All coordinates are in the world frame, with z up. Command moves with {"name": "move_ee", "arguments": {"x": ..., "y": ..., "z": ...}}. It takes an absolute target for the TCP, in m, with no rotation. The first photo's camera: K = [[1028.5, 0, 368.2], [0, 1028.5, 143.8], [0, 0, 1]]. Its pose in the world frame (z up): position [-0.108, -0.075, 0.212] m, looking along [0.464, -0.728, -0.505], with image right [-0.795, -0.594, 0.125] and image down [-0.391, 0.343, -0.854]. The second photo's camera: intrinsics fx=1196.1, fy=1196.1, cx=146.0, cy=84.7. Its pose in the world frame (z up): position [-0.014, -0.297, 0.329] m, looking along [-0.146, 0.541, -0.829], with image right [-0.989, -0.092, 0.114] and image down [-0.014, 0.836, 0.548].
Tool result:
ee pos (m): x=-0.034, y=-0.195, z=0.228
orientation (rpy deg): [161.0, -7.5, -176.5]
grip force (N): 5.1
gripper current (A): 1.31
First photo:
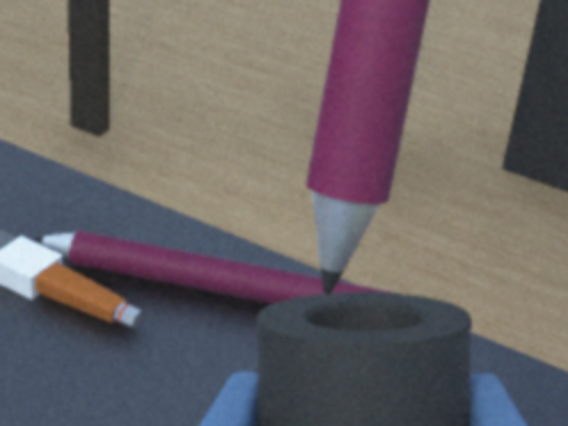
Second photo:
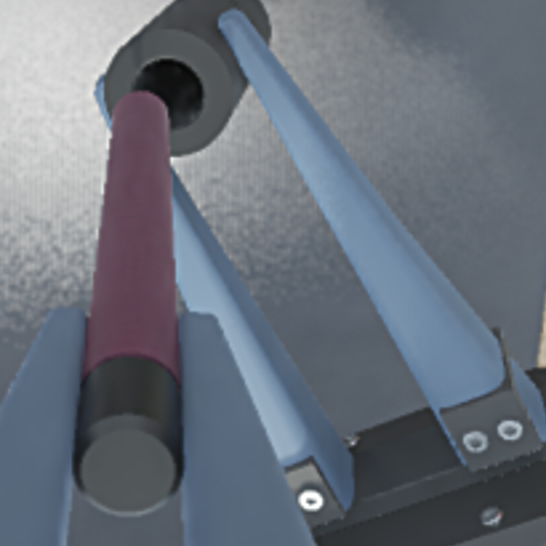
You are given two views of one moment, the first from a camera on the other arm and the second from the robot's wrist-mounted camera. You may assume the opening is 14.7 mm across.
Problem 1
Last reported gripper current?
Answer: 1.31 A
